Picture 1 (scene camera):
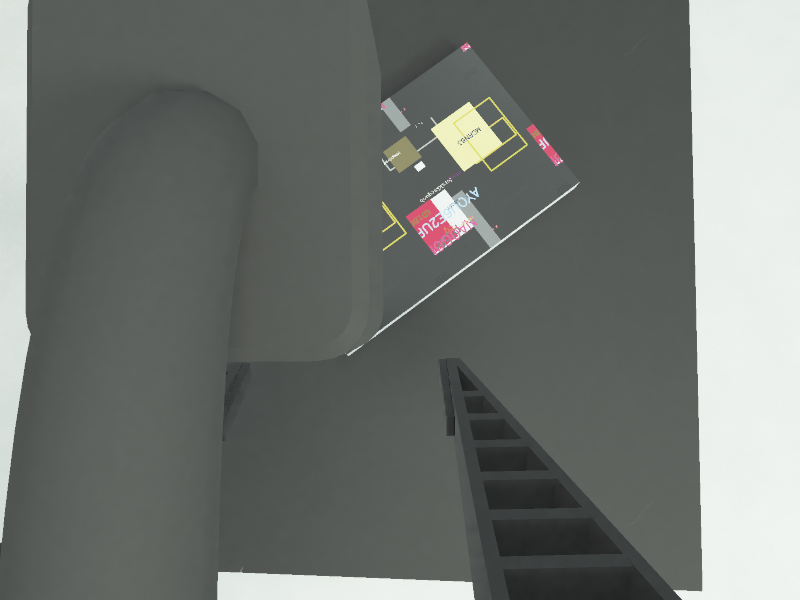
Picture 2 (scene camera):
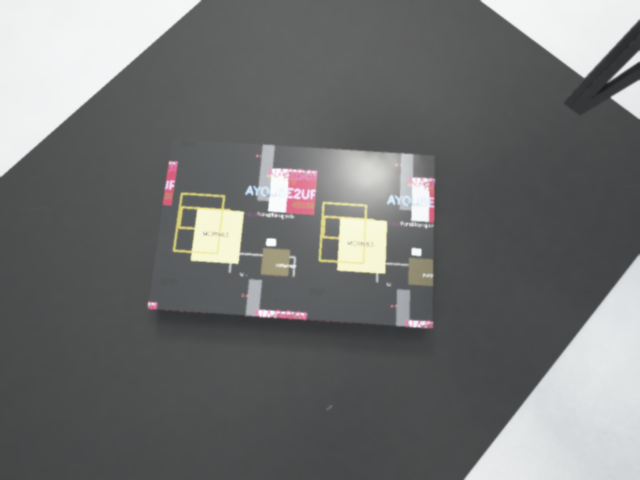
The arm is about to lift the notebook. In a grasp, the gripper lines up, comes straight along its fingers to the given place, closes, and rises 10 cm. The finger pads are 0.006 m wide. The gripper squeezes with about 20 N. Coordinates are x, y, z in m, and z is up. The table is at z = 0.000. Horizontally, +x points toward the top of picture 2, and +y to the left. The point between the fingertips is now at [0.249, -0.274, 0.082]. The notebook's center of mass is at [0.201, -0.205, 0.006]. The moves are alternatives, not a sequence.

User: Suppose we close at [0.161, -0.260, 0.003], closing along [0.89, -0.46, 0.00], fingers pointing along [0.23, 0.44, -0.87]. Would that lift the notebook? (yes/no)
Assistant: no

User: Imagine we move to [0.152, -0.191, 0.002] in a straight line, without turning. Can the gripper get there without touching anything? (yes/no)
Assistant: no

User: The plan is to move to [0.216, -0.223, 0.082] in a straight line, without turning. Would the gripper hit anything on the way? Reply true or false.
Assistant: false

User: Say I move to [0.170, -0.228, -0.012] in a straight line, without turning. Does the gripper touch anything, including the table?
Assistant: Yes
